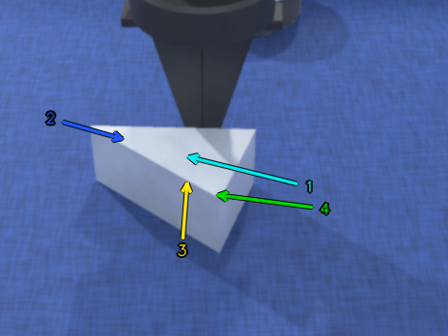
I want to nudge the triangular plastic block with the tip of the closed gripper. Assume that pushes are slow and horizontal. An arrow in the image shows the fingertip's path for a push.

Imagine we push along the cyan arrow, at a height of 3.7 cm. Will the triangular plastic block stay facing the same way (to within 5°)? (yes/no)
yes
